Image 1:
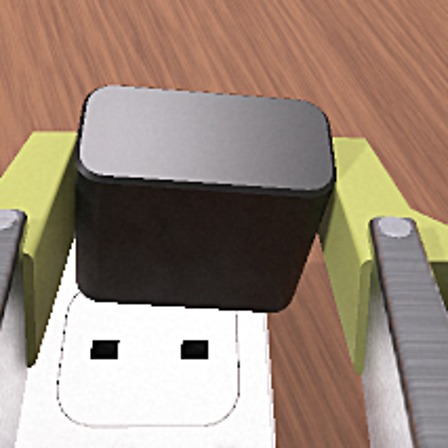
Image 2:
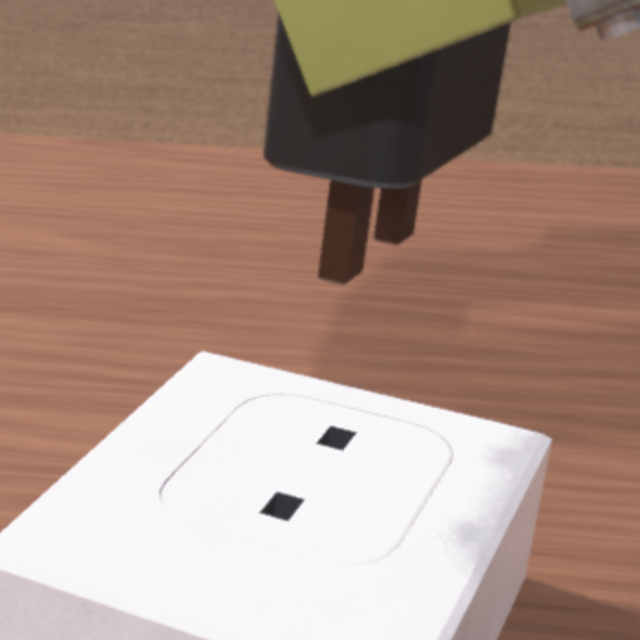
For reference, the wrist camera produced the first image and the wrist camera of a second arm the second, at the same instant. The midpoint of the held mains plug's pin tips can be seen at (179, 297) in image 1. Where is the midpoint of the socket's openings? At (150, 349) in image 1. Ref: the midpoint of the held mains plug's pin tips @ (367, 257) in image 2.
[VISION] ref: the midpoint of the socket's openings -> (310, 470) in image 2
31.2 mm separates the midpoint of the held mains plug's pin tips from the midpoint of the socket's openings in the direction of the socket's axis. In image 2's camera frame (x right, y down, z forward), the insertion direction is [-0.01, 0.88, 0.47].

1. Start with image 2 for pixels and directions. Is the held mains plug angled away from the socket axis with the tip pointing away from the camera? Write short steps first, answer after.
Tip at (367, 257)
20 mm back along its center line: (388, 112)
If it were straight, that would be at (383, 115)
The difference has a component of 3.5 px away from the camera
At about 2.1 px/mm, that's 3.5 / 2.1 = 1.7 mm
Its back end leans asin(1.7 / 20) = 5° that way, so its tip points toward the camera
So: No

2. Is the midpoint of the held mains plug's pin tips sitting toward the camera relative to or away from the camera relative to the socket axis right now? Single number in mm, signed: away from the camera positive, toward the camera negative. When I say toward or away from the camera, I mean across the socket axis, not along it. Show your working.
Image 2: tip at (367, 257), socket at (310, 470)
Image 1: tip at (179, 297), socket at (150, 349)
Let g be the gap along the axis, d the offset away from image 2's camera, and s the offset to the right in image 2
s ≈ 4.8 mm
In image 2 it looks 30.0 mm out along the axis: 0.86 g + 0.51 d - 0.01 s = 30.0
In image 1 it looks 7.1 mm across the axis (right is positive): 0.98 d + 0.19 s = 7.1
Solving: g = 31.2 mm, d = 6.3 mm
So: +6.3

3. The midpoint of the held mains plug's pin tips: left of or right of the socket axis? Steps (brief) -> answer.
Tip at (367, 257), socket at (310, 470)
Gap along the axis ≈ 31.2 mm
Pushed straight in, it lands at (346, 452)
Its miss has a component of 33.3 px right
Scale that way ≈ 6.89 px/mm
Offset = 33.3 / 6.89 = 4.8 mm
So: Right

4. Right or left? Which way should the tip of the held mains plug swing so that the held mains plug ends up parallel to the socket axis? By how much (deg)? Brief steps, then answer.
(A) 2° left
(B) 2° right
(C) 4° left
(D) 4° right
Tip at (367, 257)
20 mm back along its center line: (388, 112)
If it were straight, that would be at (383, 115)
The difference has a component of 4.5 px right
At about 7.74 px/mm, that's 4.5 / 7.74 = 0.6 mm
Its back end leans asin(0.6 / 20) = 2° that way, so its tip points left
So: B
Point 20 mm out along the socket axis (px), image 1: (147, 309)
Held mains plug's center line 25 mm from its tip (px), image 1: (190, 234)
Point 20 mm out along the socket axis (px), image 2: (322, 346)
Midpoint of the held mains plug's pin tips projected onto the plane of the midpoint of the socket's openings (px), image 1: (180, 361)
